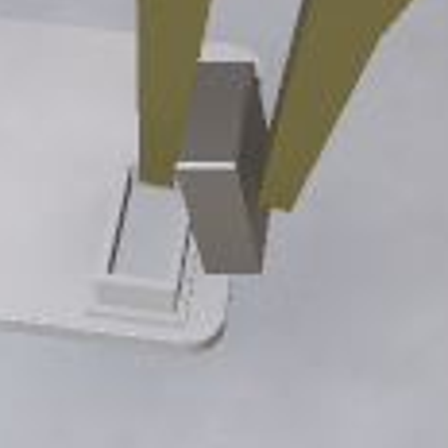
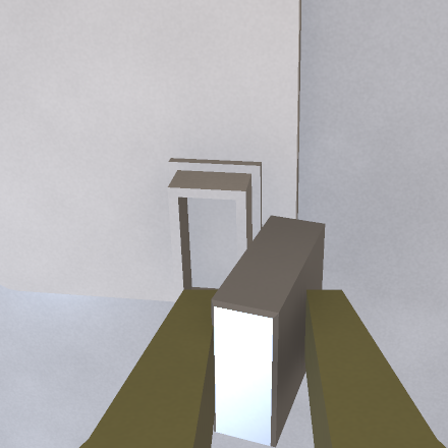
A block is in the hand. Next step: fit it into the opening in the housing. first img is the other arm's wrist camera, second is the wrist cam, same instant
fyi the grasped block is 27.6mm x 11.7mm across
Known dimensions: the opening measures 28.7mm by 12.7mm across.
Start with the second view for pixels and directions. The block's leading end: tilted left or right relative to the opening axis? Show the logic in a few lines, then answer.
Leading end at (296, 275)
30 mm back along its center line: (251, 362)
If it were straight, that would be at (284, 373)
The difference has a component of 34.3 px left
At about 5.76 px/mm, that's 34.3 / 5.76 = 6.0 mm
Its tail end leans asin(6.0 / 30) = 12° that way, so its leading end points right
Answer: right
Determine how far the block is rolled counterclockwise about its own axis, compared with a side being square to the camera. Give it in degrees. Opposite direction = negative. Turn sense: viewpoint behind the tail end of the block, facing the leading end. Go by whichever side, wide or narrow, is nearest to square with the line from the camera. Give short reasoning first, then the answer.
Across its leading end, its midline runs from (274, 271) to (319, 279)
Square to the camera, that would run from (275, 264) to (317, 287)
So it's rolled about 22° counterclockwise
Answer: 22
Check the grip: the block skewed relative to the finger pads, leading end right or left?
right
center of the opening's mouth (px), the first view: (148, 220)
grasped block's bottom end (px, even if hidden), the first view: (241, 222)
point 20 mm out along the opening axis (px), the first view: (147, 162)
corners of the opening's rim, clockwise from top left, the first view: (130, 164), (187, 170), (167, 280), (106, 272)
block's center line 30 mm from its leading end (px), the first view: (218, 125)
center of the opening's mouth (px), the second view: (209, 255)
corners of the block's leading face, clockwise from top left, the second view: (275, 217), (322, 224), (317, 331), (273, 322)
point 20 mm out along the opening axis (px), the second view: (189, 310)
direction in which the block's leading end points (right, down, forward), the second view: [0.31, -0.33, 0.89]
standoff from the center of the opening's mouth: 4.4 mm
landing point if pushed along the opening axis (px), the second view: (298, 264)
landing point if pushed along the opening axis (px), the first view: (241, 234)
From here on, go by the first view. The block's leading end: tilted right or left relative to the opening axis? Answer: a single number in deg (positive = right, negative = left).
11
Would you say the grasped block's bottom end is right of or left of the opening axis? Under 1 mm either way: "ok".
right
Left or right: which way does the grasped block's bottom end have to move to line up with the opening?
left
